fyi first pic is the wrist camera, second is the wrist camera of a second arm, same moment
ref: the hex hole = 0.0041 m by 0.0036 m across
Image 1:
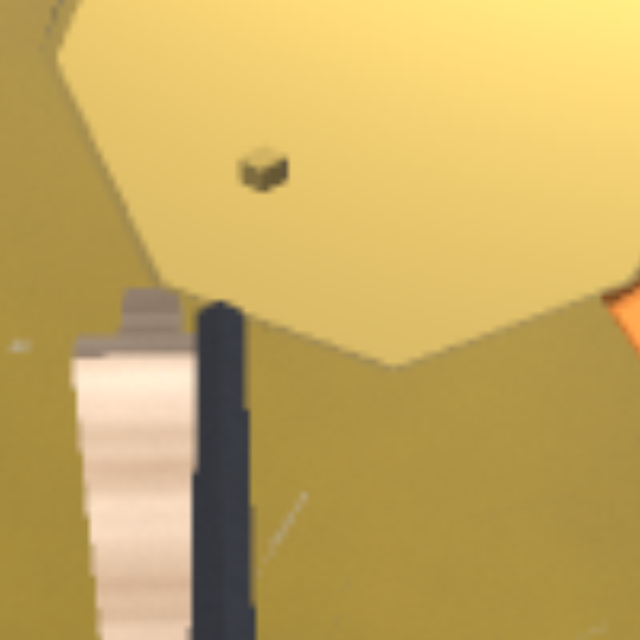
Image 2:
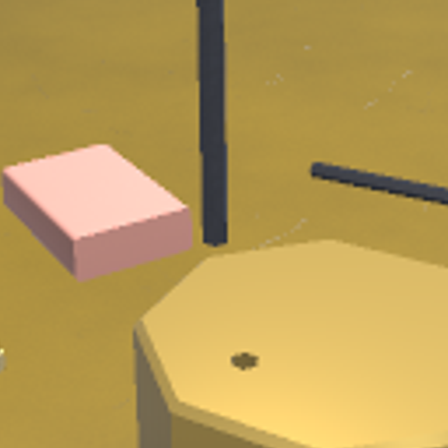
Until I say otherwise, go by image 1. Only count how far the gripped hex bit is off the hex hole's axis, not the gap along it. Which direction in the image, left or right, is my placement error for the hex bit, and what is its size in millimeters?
Left, 3.3 mm

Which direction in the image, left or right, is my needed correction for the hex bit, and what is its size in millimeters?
Right, 3.3 mm

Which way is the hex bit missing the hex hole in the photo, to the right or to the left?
It's missing it to the left.

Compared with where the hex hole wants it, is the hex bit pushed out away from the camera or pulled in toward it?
Pushed out
